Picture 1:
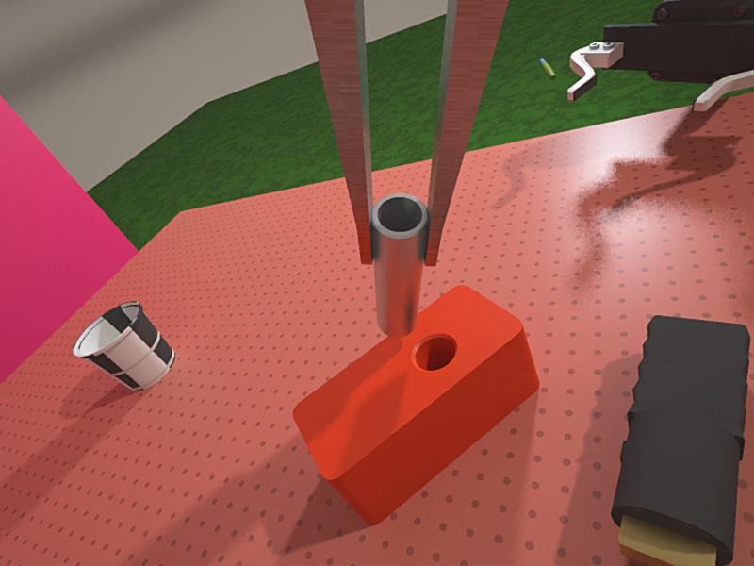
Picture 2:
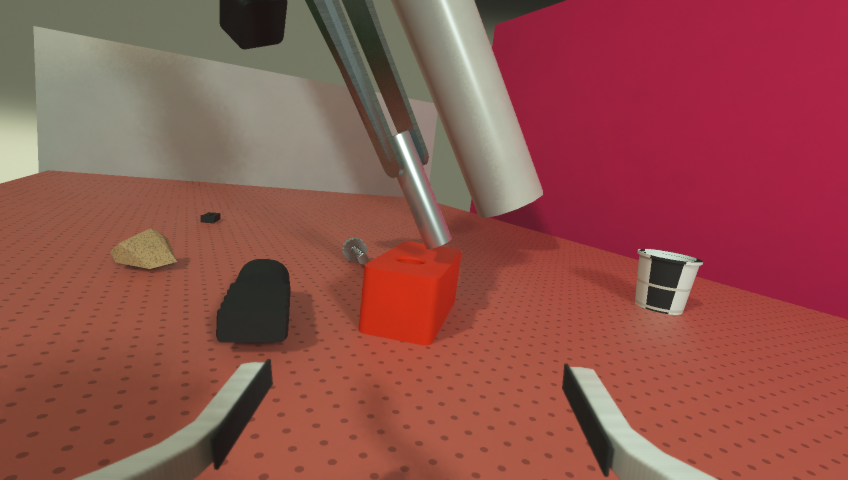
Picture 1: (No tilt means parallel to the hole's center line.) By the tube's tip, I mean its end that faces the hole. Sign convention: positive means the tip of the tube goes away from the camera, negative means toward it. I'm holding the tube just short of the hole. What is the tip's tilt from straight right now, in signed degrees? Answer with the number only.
26
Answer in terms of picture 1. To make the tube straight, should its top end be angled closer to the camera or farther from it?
It should be angled farther from the camera.
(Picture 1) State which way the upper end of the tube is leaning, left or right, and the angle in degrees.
Right, 13 degrees
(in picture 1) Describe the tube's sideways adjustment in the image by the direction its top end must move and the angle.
Left, 13°
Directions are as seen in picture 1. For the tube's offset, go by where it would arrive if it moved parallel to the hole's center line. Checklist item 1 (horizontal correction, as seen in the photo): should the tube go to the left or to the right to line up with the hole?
Right
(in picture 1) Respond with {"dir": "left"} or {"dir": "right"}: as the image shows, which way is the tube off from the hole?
{"dir": "left"}
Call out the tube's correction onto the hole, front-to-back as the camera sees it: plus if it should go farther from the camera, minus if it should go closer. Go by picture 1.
-12.1 mm
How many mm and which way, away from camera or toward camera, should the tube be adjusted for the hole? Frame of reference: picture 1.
12.1 mm toward the camera.
